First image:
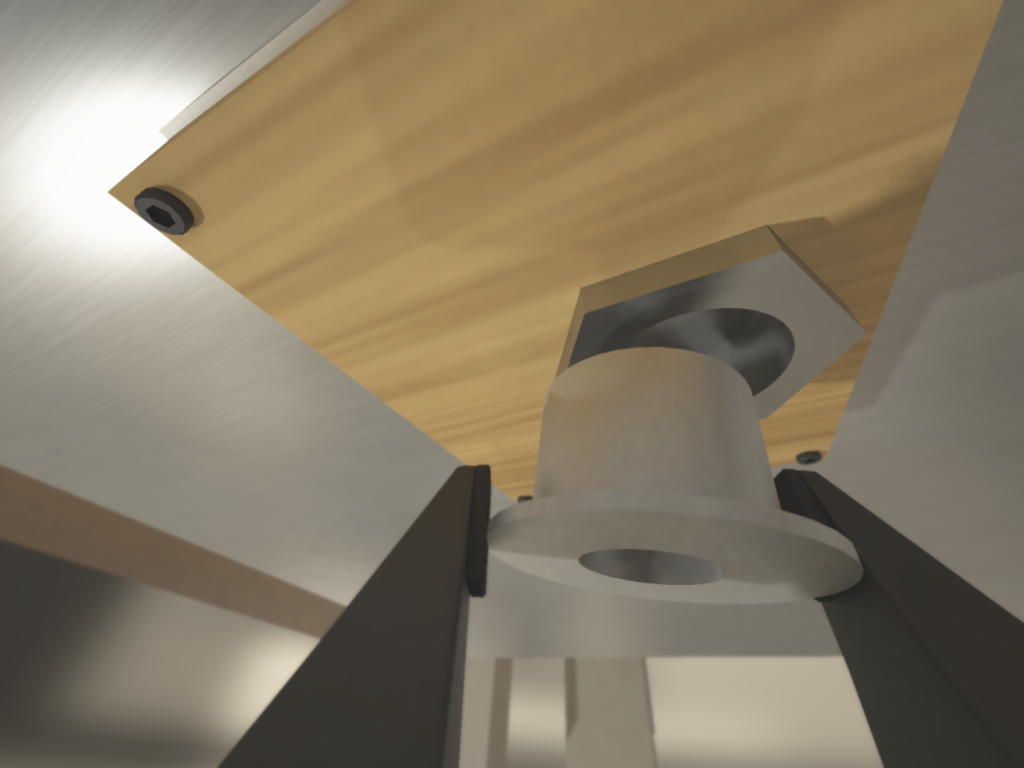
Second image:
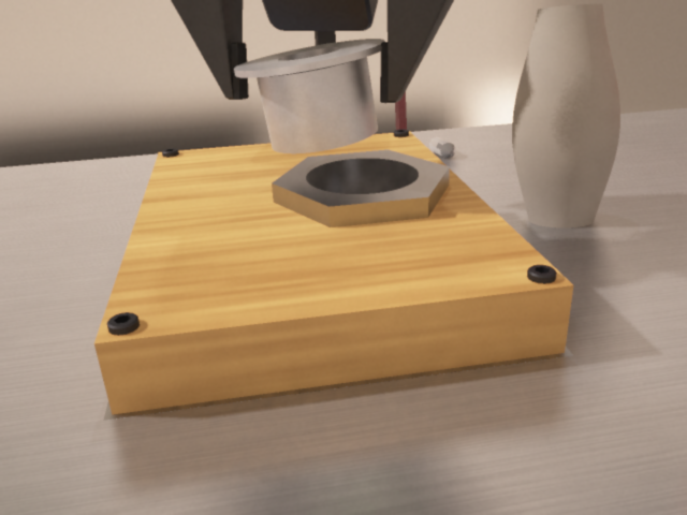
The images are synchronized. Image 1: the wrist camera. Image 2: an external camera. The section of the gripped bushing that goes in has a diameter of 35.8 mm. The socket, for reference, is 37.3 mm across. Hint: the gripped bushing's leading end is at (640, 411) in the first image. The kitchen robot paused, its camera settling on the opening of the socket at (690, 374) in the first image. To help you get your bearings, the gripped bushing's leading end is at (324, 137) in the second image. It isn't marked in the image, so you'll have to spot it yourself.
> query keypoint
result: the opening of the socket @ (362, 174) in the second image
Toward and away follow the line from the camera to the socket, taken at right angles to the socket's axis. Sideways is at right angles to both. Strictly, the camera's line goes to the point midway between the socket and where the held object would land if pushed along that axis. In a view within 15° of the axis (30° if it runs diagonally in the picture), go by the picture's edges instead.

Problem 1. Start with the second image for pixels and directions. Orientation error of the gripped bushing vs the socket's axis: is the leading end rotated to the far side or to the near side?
near side
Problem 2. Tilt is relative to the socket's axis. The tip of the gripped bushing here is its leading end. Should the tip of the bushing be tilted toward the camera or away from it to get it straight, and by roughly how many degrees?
Away from the camera, 2°
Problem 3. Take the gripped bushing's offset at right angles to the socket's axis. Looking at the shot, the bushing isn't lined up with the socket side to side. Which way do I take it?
Right
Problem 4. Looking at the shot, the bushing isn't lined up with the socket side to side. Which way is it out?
Left
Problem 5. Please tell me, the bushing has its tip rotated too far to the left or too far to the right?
Too far to the right.
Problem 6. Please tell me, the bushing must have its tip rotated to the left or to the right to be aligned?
To the left.
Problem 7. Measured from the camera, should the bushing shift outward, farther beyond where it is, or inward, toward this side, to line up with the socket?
Inward
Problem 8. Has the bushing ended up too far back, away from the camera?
Yes
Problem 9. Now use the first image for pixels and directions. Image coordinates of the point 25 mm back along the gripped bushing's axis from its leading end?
(648, 554)
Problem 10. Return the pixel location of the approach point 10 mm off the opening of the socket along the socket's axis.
(704, 415)
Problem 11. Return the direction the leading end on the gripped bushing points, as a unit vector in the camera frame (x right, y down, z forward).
[0.15, -0.80, 0.58]
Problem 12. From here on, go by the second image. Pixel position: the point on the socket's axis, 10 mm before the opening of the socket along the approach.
(361, 145)
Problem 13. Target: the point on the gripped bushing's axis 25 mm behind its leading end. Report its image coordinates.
(310, 60)
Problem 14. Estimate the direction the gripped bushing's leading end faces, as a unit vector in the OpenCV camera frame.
[0.17, 0.90, 0.40]
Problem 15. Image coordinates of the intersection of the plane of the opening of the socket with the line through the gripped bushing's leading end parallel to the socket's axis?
(326, 169)
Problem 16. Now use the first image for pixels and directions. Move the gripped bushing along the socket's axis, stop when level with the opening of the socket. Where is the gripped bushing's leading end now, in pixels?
(630, 363)
